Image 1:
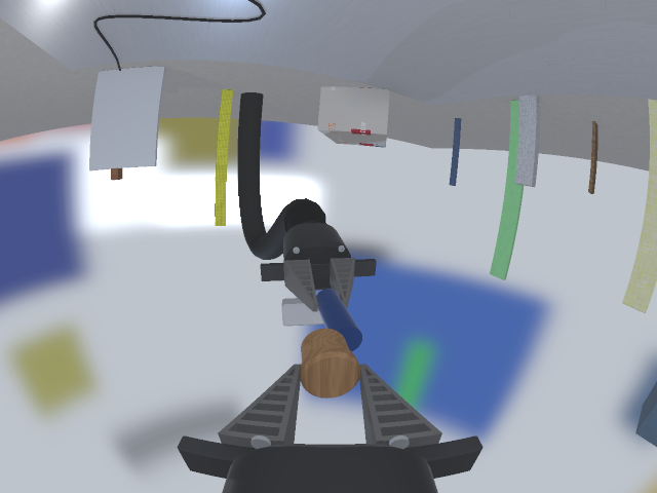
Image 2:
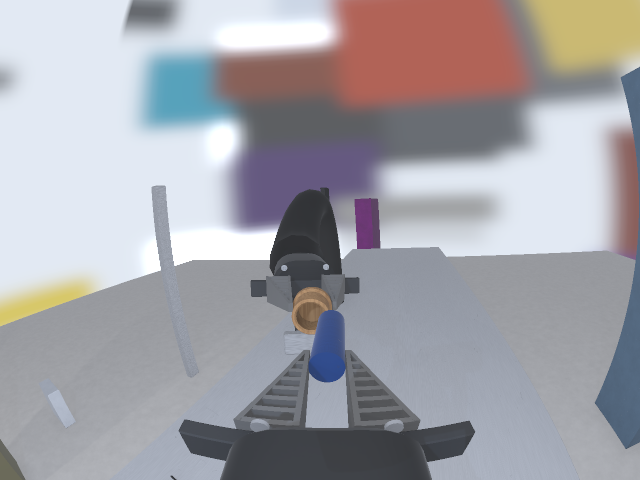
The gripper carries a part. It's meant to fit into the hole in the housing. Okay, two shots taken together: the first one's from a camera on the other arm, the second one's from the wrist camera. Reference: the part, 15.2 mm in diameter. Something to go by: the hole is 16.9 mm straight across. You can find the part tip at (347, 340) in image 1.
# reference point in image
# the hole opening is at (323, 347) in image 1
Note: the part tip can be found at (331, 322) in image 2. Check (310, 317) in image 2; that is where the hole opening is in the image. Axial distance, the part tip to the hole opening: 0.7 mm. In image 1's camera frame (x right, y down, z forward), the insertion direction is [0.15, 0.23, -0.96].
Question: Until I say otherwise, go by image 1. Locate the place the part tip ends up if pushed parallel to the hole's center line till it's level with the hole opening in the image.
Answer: (347, 341)

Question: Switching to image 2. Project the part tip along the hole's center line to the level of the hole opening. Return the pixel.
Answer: (331, 321)

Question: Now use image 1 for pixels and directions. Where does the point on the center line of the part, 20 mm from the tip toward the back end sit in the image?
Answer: (337, 320)

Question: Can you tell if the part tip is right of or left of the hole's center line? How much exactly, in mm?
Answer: 12 mm right

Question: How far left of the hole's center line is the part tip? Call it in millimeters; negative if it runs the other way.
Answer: -12

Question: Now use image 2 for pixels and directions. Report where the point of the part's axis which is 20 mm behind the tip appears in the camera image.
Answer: (329, 337)

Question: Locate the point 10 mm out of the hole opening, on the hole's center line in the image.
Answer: (309, 323)

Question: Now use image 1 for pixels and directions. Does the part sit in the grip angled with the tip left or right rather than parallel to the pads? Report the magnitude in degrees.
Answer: 3° right

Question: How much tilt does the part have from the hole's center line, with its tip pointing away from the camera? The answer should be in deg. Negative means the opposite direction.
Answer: 3

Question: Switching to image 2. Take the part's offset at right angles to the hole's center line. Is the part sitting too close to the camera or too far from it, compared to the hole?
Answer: Too far

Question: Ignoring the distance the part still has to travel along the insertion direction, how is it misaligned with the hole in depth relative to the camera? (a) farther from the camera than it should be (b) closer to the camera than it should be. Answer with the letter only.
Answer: a

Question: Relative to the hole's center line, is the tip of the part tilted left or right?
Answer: Right

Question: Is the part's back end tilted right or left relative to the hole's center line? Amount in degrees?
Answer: 3° left
